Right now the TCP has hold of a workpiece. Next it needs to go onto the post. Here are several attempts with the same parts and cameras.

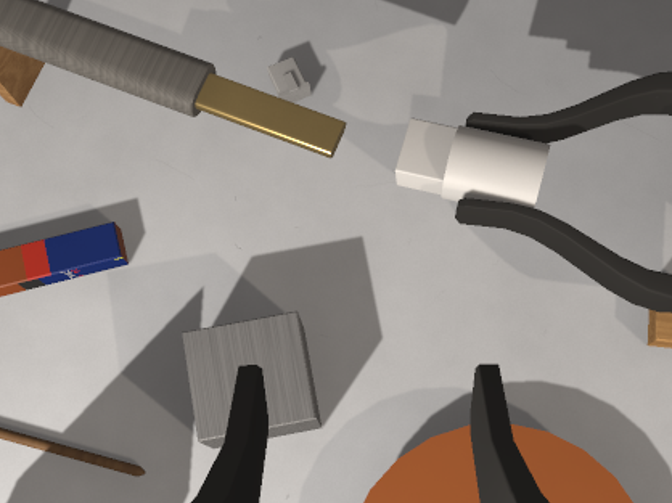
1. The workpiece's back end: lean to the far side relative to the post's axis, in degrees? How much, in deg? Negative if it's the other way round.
-1
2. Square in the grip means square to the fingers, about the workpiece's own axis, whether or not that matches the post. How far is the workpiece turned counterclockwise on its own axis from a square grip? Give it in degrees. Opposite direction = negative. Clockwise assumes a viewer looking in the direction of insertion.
-1
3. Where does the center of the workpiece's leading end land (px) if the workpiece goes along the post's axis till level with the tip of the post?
(337, 127)

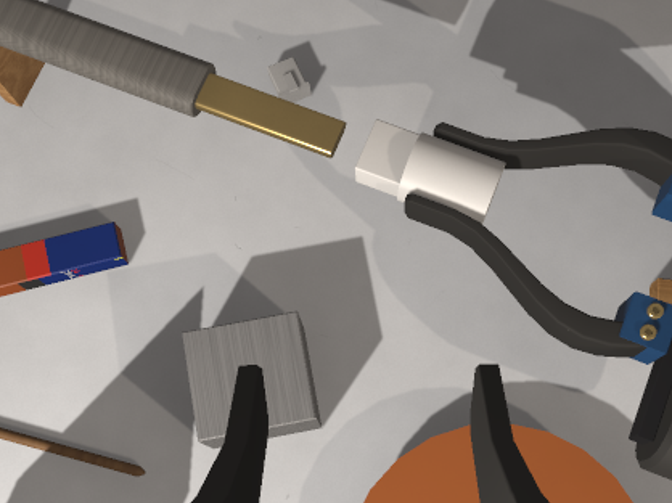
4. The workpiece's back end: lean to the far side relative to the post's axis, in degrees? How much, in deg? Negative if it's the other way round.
0
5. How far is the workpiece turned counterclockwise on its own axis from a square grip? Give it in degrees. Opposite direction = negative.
0
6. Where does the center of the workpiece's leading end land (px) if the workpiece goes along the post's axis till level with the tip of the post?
(338, 140)

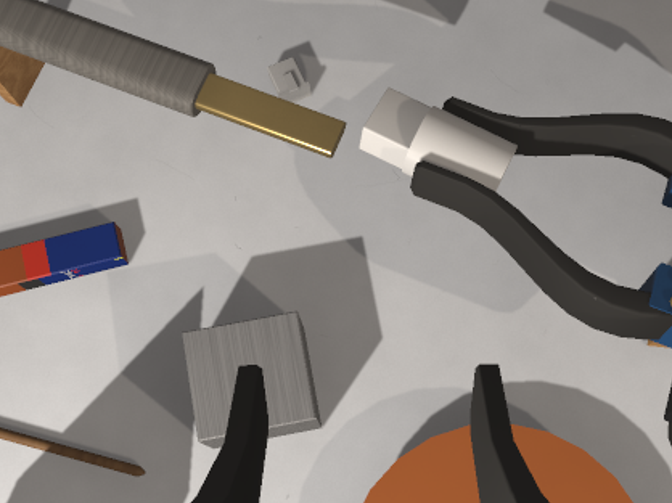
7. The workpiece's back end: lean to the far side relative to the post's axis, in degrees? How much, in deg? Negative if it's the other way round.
0
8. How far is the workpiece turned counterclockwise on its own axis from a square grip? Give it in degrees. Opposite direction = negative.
0
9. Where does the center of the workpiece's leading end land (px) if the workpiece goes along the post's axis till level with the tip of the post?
(341, 106)

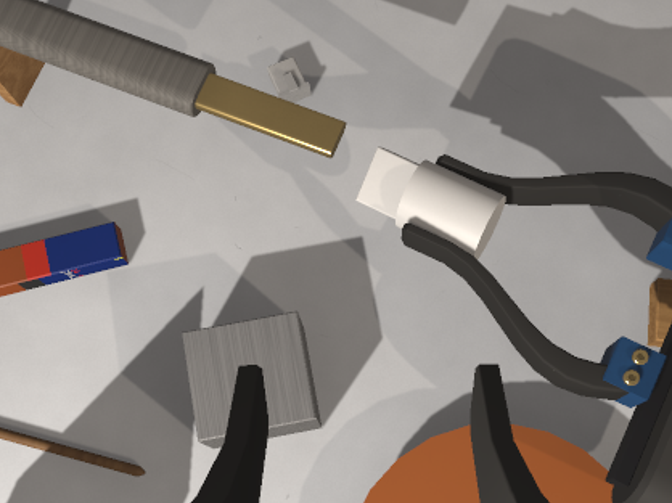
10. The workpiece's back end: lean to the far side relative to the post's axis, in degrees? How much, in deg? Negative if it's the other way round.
-8
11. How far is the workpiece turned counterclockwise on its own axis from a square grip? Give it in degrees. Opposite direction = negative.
+26
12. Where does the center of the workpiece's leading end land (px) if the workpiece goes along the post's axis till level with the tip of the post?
(334, 161)
